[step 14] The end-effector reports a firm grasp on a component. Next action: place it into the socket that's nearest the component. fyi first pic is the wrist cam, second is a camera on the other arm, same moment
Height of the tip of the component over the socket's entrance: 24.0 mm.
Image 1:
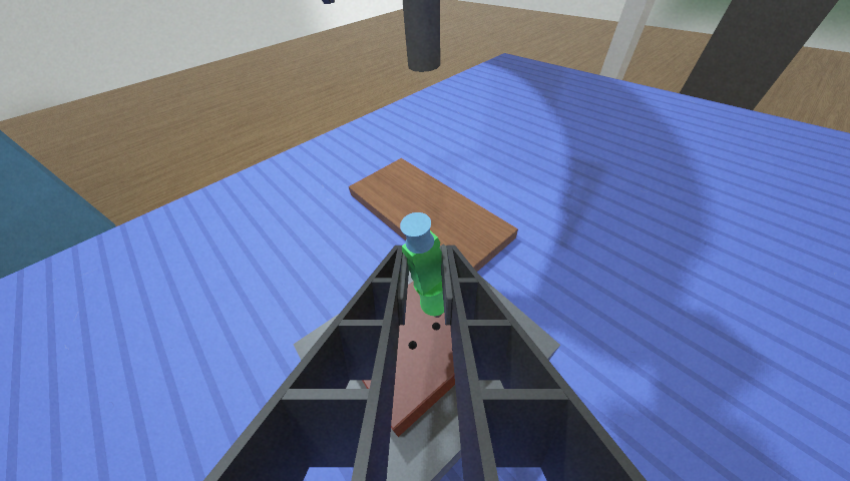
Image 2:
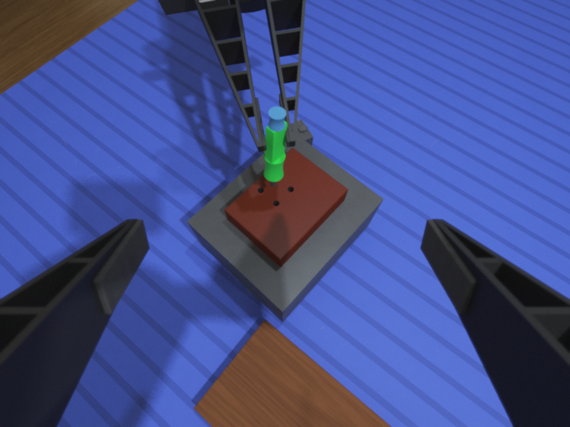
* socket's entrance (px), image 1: (436, 326)
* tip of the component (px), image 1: (437, 313)
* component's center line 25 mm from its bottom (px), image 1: (431, 290)
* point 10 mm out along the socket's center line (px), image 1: (435, 318)
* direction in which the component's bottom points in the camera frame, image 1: [0.13, 0.60, 0.79]
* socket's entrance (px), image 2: (276, 203)
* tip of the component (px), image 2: (273, 184)
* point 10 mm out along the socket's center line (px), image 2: (276, 197)
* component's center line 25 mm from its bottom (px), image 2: (274, 163)
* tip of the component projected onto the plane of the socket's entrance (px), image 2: (273, 199)
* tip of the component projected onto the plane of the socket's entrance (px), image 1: (438, 333)
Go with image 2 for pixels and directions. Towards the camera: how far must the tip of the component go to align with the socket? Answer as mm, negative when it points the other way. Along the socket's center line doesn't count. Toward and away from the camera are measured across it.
4.0
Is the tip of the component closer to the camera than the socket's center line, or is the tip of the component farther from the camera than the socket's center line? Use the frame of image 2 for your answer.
farther
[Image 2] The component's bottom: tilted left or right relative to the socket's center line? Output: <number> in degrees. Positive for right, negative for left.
-4
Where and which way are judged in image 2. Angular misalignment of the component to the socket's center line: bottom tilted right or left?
left
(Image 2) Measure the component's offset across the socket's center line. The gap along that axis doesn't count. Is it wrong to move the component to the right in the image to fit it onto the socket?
No
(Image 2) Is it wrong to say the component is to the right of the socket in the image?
Yes
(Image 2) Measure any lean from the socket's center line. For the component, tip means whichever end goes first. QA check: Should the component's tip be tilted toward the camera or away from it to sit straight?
The tip should be tilted 5° away from the camera.
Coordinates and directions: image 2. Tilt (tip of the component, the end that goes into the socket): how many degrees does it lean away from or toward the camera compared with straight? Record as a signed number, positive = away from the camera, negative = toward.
-5°
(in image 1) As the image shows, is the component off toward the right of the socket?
Yes
